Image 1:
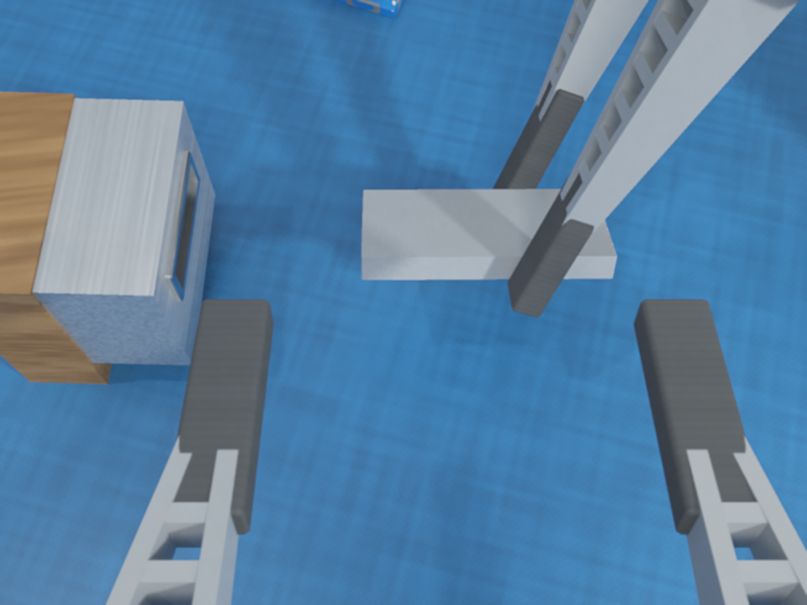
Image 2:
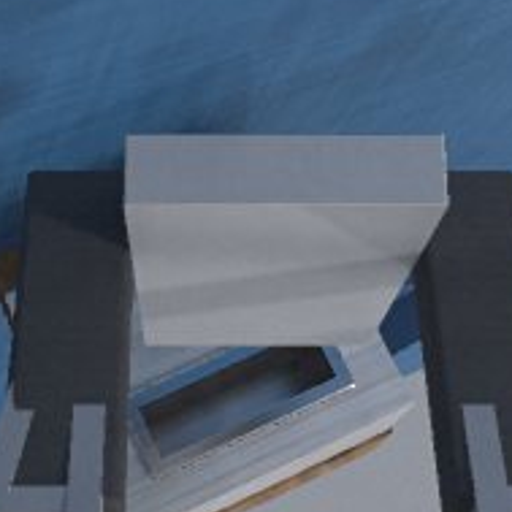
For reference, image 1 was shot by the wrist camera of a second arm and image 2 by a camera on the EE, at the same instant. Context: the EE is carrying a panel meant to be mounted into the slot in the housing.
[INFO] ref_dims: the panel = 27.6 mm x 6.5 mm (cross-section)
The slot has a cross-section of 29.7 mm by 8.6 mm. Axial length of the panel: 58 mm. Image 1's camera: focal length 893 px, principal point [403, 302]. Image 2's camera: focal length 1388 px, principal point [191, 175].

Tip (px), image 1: [362, 233]
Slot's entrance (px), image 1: [187, 225]
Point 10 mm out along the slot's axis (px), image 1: [229, 226]
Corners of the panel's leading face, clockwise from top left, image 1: [363, 189], [363, 211], [361, 279], [361, 257]
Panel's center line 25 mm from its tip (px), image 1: [466, 232]
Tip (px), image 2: [255, 320]
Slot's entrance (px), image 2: [238, 392]
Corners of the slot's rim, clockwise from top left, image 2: [138, 407], [311, 327], [336, 377], [161, 458]
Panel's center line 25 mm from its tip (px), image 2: [266, 268]
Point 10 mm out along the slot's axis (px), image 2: [242, 379]
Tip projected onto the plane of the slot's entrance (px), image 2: [234, 384]
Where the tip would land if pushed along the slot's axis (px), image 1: [188, 228]
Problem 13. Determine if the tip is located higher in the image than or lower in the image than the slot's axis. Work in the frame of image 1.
Lower
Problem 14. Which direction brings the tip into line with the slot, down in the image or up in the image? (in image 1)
Up
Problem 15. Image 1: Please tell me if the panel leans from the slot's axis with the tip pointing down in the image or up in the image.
Down
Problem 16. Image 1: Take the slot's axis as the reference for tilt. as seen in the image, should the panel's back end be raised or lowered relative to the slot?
it should be lowered.
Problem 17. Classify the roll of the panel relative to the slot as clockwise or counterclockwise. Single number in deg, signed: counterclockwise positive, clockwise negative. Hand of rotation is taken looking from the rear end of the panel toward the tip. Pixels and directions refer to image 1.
-25
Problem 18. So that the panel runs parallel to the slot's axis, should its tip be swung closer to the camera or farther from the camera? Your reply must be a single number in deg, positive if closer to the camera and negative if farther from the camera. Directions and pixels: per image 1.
-1
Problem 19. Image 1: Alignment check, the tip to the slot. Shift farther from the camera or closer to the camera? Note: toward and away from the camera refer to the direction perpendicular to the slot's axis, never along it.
Closer
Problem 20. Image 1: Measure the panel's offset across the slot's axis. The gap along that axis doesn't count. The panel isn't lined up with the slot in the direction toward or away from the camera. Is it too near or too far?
Too far
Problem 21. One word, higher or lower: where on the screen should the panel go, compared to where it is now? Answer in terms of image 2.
lower
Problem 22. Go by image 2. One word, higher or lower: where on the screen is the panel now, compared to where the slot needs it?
higher
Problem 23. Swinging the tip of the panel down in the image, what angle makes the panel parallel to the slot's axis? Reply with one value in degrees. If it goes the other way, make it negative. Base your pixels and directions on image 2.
1
